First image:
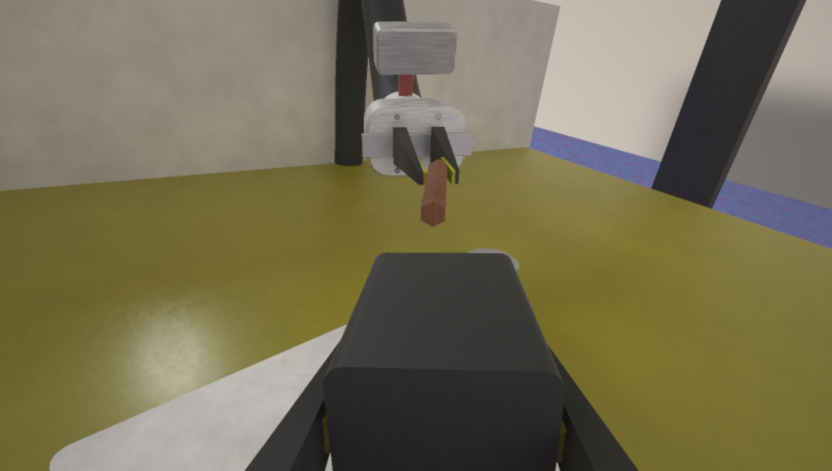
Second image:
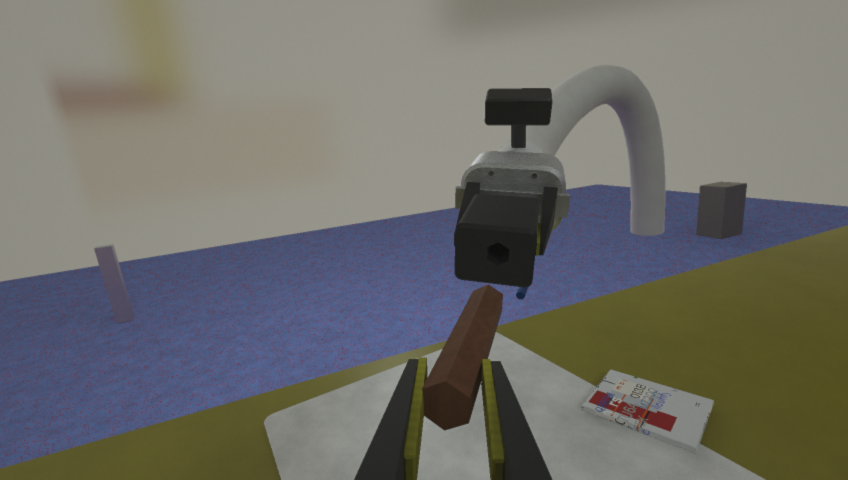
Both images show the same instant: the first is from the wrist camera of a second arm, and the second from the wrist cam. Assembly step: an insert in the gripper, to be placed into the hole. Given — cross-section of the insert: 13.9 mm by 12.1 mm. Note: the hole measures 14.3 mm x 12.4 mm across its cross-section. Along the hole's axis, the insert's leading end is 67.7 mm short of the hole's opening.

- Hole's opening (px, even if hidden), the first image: (435,294)
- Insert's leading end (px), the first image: (432,214)
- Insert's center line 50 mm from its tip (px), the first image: (436,180)
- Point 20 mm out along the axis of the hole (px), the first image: (436,270)
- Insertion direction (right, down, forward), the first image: [-0.06, 0.33, -0.94]
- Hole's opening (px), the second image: (497,254)
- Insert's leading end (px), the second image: (487,300)
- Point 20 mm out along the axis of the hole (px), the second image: (493,269)
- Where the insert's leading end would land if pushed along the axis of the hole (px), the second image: (503,238)
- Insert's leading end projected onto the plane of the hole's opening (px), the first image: (427,268)
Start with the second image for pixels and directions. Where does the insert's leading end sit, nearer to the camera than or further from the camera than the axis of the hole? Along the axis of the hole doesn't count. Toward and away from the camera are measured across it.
Nearer
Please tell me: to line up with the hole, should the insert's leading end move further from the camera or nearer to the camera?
Further
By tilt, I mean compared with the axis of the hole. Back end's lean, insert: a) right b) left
b
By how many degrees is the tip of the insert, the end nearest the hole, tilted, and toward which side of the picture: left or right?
3° to the right
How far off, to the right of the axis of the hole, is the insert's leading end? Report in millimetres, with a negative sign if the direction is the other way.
1.0
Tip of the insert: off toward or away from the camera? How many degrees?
Away, 8°
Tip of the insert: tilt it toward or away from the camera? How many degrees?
Toward, 8°
